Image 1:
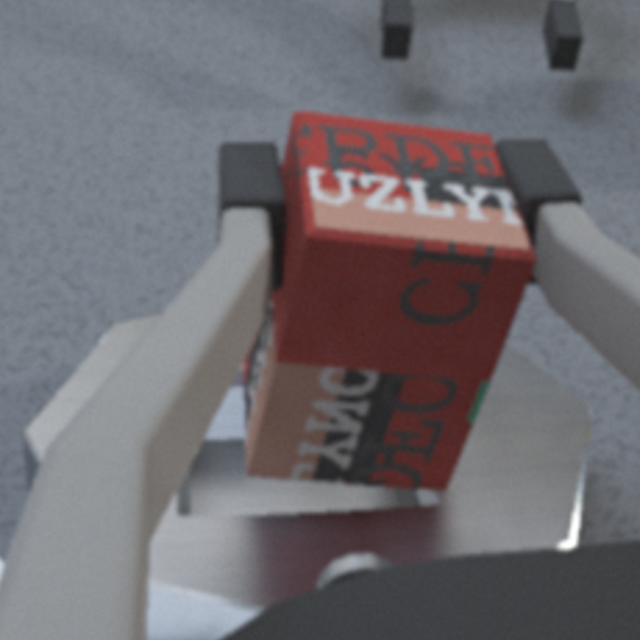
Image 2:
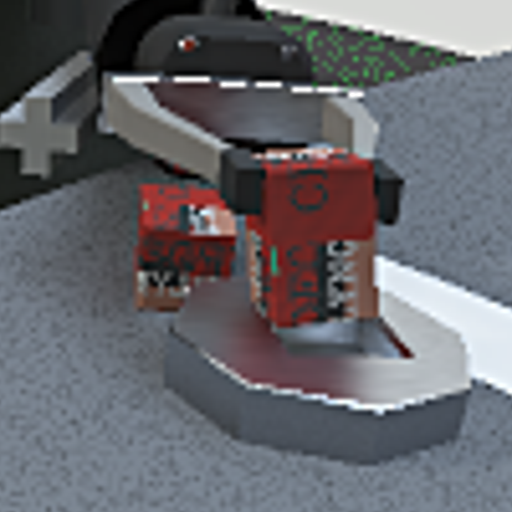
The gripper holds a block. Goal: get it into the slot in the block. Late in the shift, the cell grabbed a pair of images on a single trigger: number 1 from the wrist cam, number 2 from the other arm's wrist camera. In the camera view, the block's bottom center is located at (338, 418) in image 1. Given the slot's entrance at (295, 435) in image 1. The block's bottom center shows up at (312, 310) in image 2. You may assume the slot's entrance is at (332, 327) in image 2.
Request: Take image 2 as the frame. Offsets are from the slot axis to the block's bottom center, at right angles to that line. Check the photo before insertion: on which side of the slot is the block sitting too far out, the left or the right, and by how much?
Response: The left, 6.4 mm
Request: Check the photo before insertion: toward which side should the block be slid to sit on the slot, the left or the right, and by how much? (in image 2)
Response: The right, 6.4 mm
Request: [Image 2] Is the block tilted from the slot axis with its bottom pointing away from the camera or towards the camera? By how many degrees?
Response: towards, 6°
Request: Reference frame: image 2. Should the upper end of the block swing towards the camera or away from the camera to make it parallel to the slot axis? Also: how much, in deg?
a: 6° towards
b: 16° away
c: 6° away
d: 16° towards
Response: a
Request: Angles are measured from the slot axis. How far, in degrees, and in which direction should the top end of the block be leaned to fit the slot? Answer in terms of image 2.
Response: 11° to the right
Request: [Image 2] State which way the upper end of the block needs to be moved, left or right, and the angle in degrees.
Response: Right, 11 degrees
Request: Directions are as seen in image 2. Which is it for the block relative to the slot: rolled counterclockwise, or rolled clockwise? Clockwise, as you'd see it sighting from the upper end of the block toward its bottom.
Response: clockwise
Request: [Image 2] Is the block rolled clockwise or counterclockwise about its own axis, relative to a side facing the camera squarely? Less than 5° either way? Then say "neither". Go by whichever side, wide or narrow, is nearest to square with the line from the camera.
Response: counterclockwise
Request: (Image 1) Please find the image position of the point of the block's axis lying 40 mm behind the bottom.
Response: (402, 204)
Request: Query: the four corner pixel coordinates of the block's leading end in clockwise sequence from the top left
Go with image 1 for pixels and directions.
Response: (247, 350), (413, 366), (437, 490), (251, 476)
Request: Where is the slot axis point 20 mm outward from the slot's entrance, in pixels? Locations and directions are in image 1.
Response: (301, 325)
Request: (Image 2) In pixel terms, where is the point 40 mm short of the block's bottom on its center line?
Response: (306, 172)
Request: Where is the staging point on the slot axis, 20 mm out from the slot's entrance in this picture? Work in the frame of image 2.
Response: (343, 263)
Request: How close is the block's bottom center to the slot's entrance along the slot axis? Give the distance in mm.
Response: 4.3 mm
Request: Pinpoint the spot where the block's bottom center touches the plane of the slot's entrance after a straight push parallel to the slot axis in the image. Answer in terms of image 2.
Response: (310, 323)
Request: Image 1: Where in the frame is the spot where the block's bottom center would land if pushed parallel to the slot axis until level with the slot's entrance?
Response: (337, 440)
